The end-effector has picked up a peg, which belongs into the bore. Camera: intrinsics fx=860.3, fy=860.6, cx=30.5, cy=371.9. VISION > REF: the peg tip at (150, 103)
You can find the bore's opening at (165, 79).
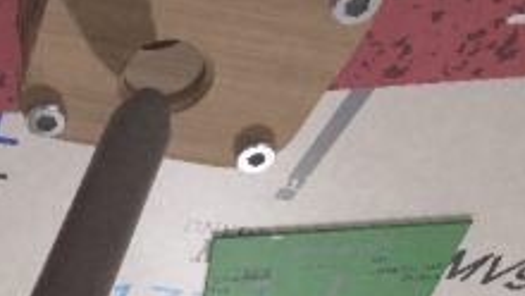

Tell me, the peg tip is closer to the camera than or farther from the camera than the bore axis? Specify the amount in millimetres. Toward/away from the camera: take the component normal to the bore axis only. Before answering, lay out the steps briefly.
Tip at (150, 103), bore at (165, 79)
Gap along the axis ≈ 2.5 mm
Pushed straight in, it lands at (149, 92)
Its miss has a component of 10.3 px farther from the camera
Scale that way ≈ 4.91 px/mm
Offset = 10.3 / 4.91 = 2.1 mm
Final answer: farther, 2.1 mm
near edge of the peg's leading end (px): (148, 87)
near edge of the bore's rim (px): (161, 45)
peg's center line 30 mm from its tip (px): (90, 247)
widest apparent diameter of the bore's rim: 85 px
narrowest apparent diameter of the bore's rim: 64 px
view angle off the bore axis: 42°
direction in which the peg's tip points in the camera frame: [0.35, -0.82, 0.45]
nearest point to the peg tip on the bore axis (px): (167, 90)
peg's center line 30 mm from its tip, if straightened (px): (169, 254)
